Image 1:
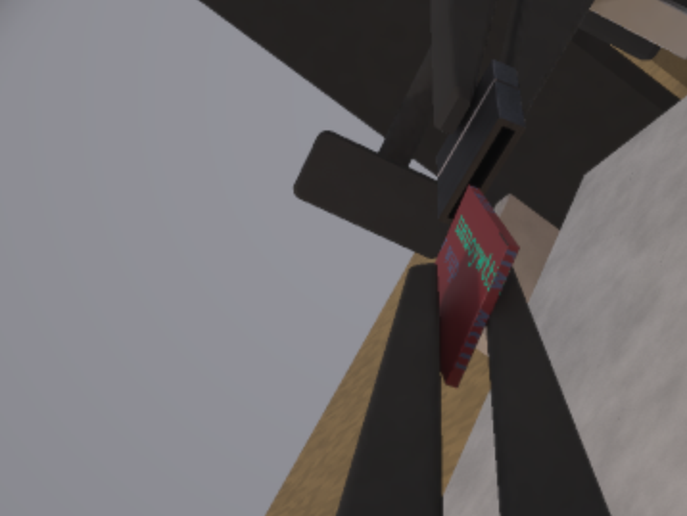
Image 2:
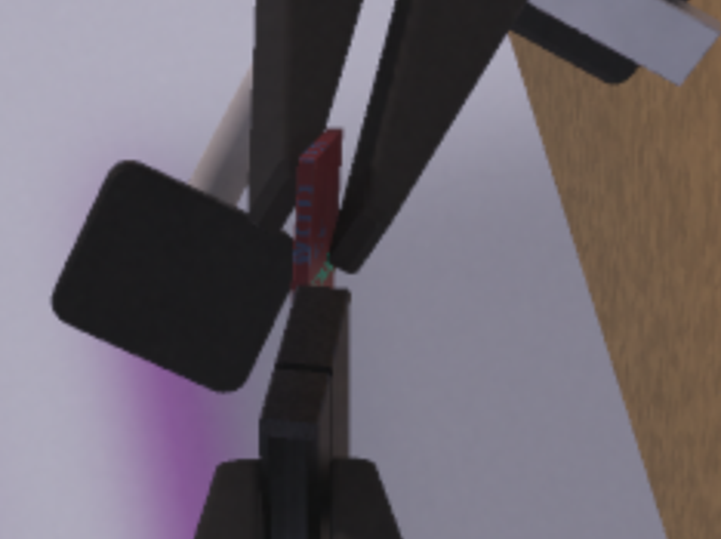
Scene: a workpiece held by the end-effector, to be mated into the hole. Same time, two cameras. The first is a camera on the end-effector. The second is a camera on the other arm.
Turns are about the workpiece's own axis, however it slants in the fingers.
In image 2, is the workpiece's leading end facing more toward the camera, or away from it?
toward
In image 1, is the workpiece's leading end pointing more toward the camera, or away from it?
away
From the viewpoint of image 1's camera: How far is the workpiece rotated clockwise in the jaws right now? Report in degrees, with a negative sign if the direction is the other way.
26
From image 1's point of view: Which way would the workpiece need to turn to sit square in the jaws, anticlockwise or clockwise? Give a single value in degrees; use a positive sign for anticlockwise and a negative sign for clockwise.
26
